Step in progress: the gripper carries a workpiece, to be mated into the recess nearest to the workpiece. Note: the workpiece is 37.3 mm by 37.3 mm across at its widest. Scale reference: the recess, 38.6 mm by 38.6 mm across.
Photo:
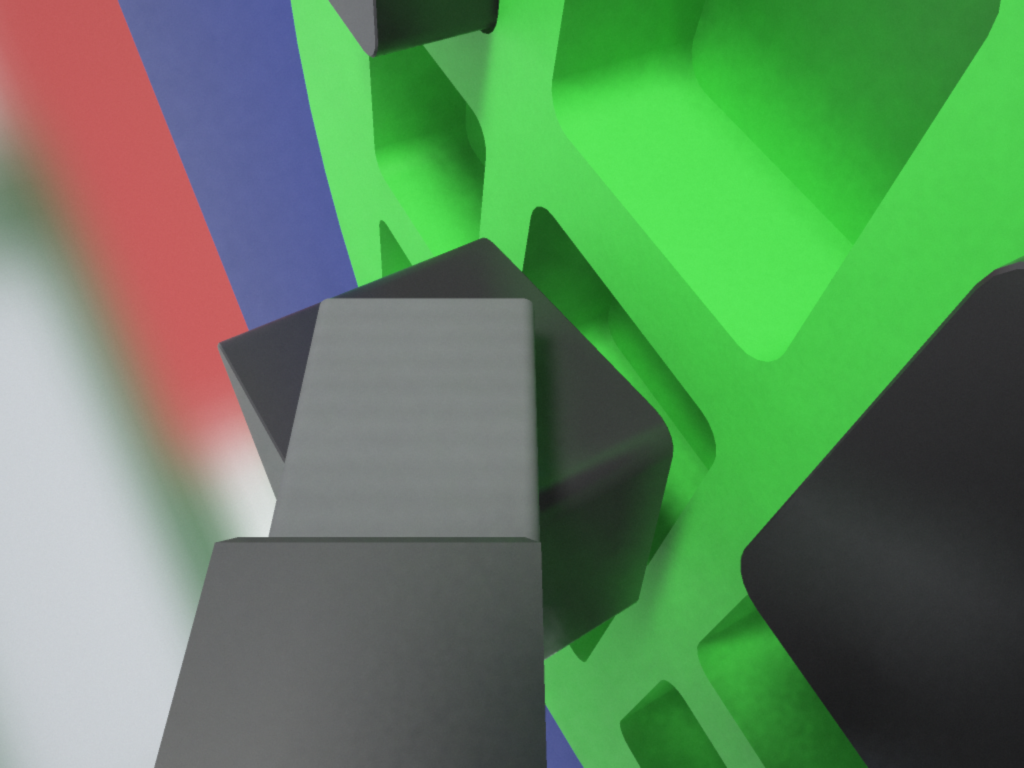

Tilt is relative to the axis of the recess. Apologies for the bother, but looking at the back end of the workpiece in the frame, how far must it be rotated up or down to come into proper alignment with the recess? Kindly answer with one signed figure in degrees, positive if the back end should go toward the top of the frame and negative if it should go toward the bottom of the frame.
+2.4°
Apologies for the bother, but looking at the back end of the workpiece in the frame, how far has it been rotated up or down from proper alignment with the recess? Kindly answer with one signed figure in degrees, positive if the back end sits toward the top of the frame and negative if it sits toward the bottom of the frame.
-2.4°
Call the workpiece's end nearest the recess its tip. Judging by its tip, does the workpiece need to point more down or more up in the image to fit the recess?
down
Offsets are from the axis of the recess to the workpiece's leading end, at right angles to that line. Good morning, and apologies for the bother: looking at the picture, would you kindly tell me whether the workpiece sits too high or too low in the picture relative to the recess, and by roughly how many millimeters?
Too low, by 1.6 mm
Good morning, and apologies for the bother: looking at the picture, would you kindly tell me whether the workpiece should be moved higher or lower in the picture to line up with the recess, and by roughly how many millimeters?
Higher, by 1.6 mm
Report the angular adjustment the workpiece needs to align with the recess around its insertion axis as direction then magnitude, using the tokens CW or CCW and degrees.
CW 10.1
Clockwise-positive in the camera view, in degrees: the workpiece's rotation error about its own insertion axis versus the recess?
-10.1°
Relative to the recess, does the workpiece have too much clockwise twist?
No.
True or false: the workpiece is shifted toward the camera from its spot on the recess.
True
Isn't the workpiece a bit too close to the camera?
Yes
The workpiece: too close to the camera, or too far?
Too close
